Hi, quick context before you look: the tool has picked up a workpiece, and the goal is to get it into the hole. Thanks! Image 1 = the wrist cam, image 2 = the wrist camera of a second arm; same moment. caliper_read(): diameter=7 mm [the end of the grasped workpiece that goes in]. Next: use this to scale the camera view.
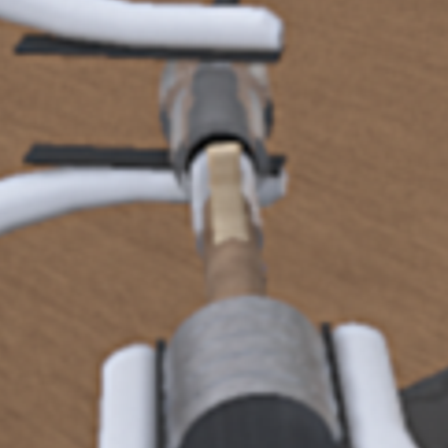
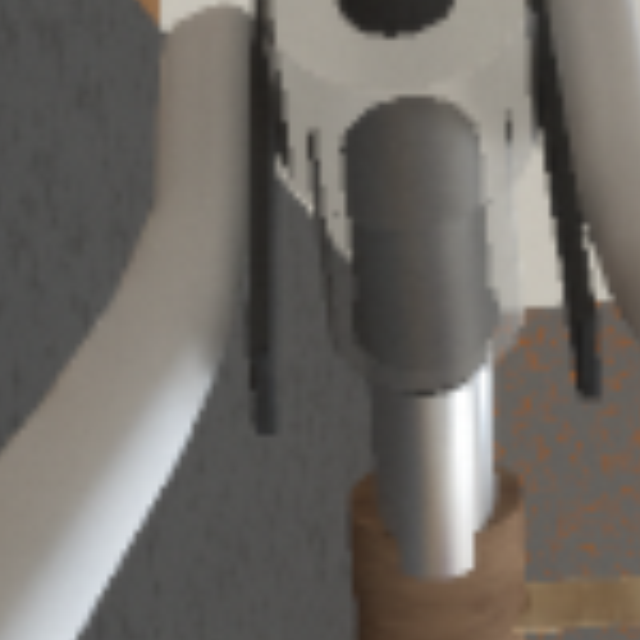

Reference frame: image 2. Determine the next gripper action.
It's lined up and straight, so slide it straight in.
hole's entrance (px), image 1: (220, 164)
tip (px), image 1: (221, 174)
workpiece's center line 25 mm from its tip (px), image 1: (235, 284)
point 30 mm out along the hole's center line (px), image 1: (230, 288)
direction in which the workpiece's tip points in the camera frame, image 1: [-0.13, -0.38, 0.92]
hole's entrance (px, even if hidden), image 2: (425, 313)
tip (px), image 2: (429, 348)
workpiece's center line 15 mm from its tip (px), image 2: (436, 517)
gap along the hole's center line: 0.28 cm
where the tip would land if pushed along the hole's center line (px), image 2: (426, 313)
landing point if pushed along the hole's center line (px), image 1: (220, 164)
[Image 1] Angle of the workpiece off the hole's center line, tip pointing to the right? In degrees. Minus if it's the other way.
-1
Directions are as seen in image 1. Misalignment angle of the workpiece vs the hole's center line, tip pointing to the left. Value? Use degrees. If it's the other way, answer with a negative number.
1
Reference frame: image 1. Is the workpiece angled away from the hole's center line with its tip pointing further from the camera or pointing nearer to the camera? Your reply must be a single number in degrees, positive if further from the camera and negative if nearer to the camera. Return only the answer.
-2
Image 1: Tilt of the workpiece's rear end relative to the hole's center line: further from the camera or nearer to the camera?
further
